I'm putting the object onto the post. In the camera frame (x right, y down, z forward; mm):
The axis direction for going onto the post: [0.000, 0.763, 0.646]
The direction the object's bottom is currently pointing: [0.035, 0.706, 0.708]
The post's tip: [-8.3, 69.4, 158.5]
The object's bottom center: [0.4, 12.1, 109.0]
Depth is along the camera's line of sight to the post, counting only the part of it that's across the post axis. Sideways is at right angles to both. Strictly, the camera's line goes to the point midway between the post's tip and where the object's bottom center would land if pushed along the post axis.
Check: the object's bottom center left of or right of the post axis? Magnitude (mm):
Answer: right, 8.6 mm

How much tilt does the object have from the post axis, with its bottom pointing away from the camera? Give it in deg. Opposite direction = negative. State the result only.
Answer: 5

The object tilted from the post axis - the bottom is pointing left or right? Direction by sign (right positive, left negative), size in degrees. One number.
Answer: 2

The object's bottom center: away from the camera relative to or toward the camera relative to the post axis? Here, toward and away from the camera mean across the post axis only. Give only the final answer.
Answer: toward
